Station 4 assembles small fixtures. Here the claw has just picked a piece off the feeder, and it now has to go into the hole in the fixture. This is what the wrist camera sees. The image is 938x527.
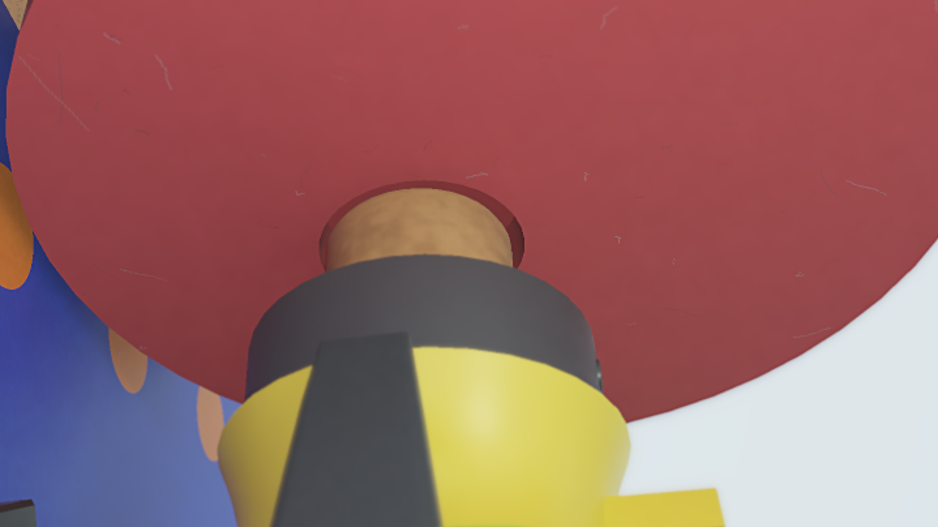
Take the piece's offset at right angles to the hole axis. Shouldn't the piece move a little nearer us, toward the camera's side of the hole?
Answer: No
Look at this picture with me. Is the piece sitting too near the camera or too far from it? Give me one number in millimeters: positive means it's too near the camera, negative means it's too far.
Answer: +3 mm
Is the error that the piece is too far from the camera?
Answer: No
